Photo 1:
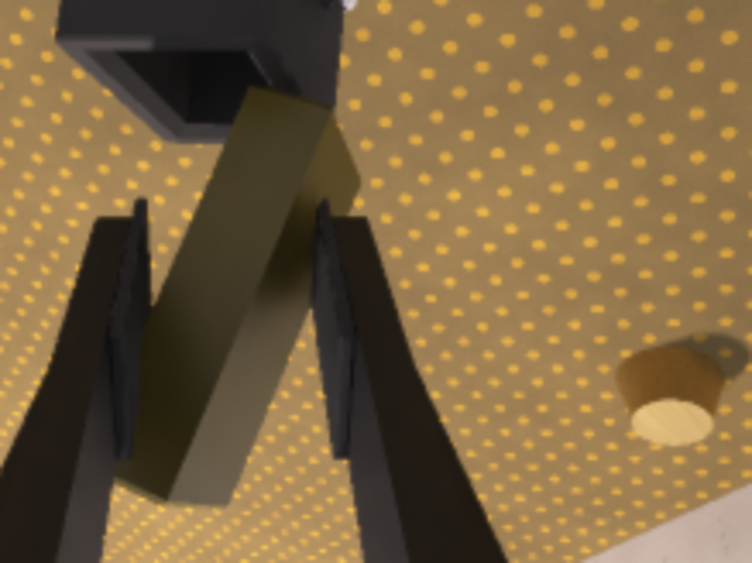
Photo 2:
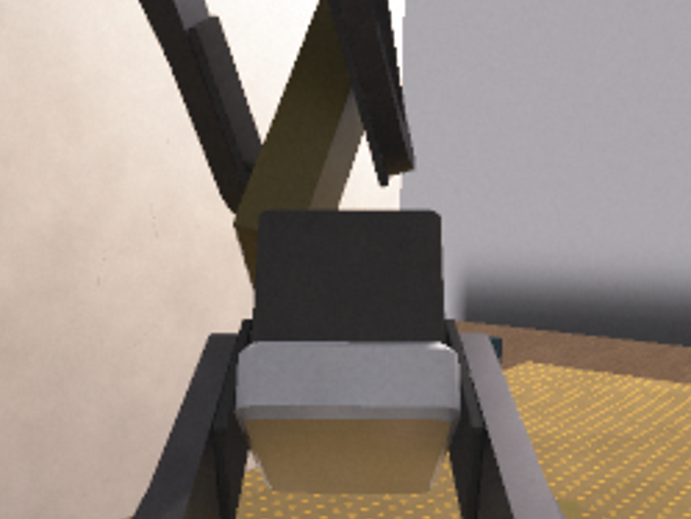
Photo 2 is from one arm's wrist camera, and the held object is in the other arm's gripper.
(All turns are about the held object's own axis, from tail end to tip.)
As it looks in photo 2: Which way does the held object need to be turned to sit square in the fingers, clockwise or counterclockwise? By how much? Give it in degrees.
16° counterclockwise
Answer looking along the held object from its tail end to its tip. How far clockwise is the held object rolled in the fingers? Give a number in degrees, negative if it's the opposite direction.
-16
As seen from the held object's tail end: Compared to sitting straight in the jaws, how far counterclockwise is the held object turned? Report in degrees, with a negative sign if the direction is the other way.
16
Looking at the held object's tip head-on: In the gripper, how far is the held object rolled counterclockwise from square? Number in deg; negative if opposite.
-16
